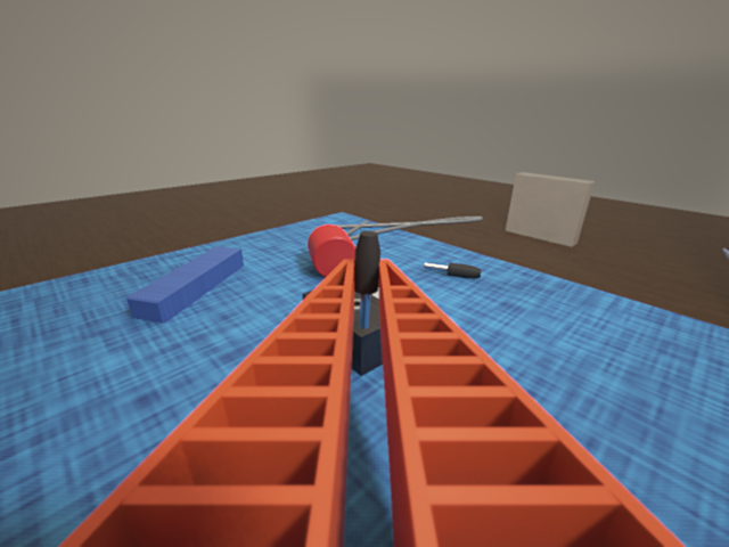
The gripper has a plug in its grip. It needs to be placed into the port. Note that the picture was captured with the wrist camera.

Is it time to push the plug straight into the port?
No. Swing the plug's rear end 2.0 degrees left, pivoting on its tip. Shift the plug 3.3 mm left and 28.1 mm farther from the camera. Then guide it straight in.
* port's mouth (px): (356, 303)
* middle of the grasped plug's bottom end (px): (363, 327)
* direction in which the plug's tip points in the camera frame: [-0.05, 0.91, 0.42]
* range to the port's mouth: 17.4 cm
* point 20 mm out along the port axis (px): (356, 267)
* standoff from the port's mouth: 5.0 mm
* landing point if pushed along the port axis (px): (363, 337)
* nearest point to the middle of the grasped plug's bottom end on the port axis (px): (356, 294)
